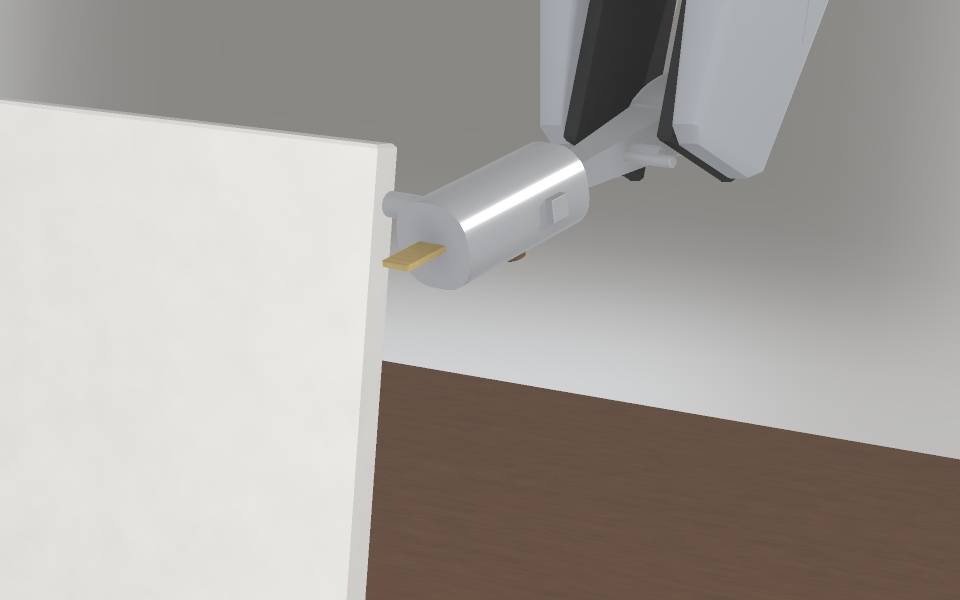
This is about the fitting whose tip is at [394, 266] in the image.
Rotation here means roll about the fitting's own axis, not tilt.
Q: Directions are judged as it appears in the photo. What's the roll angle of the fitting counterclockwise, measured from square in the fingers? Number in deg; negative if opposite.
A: -5
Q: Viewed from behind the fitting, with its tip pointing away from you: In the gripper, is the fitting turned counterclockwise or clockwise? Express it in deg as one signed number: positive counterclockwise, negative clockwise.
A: +5
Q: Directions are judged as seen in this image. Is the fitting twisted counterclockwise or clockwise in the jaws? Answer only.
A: Clockwise
